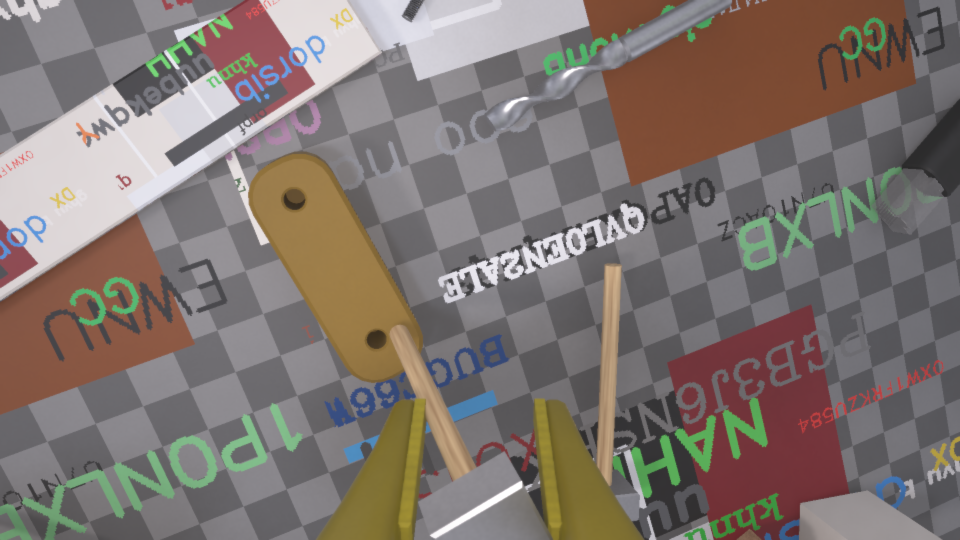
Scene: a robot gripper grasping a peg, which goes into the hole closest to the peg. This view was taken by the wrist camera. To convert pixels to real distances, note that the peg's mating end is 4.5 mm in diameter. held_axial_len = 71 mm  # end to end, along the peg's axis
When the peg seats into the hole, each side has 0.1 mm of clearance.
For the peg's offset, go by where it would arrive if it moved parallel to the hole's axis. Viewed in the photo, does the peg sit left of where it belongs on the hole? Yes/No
No
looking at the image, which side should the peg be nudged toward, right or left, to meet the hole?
left
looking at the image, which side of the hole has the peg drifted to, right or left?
right
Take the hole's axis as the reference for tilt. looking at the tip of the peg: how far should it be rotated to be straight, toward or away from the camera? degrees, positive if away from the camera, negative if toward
+11°
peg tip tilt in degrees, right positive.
-2
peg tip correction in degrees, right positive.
2
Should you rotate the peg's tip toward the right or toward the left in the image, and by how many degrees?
Toward the right, 2°
